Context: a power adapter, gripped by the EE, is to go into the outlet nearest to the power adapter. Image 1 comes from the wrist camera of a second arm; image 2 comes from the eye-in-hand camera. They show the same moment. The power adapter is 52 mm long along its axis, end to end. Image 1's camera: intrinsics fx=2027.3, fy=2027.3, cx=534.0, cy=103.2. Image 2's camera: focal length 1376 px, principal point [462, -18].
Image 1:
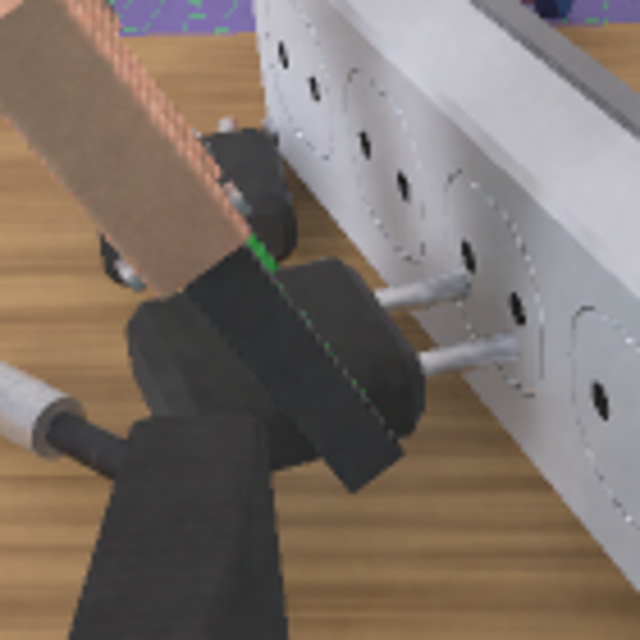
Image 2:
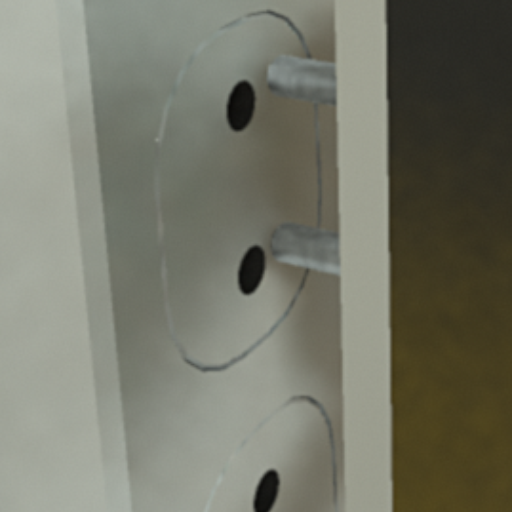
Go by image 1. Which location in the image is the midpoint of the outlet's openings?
[492, 282]
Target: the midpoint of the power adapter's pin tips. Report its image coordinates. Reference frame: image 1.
[489, 313]
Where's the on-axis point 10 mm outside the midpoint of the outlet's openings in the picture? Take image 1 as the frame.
[431, 299]
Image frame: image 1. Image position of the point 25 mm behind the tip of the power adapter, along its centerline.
[333, 352]
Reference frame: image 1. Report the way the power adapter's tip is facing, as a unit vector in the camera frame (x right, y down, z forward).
[0.91, -0.19, 0.36]
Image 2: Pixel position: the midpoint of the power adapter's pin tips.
[277, 158]
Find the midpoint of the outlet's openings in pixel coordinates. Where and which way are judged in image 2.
[246, 189]
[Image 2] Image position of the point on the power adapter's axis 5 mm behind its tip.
[316, 166]
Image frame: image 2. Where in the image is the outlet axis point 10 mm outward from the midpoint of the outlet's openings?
[327, 204]
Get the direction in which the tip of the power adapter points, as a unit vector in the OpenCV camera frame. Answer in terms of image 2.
[-0.90, -0.11, 0.43]
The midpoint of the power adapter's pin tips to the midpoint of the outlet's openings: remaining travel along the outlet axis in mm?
2 mm
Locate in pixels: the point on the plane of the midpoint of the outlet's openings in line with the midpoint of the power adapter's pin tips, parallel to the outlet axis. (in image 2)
[264, 156]
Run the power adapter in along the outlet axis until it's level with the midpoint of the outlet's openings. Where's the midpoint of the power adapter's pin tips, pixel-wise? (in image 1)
[499, 310]
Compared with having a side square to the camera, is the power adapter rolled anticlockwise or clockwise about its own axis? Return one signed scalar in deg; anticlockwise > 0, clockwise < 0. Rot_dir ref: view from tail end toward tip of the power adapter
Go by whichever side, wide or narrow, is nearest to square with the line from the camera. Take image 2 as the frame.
24
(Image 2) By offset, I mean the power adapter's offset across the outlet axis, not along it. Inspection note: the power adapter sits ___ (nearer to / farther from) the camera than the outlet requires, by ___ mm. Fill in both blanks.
Farther from, 2 mm
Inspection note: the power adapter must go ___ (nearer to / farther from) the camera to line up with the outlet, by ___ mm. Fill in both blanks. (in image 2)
Nearer to, 2 mm
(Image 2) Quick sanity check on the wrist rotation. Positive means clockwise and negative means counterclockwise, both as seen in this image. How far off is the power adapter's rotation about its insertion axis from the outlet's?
3°
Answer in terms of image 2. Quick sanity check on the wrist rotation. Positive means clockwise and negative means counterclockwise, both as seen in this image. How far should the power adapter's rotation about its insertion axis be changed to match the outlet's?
-3°
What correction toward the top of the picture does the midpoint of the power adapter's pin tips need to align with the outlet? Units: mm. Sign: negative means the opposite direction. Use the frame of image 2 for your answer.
-4
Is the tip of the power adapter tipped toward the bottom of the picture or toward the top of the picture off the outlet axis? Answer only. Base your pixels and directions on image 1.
down
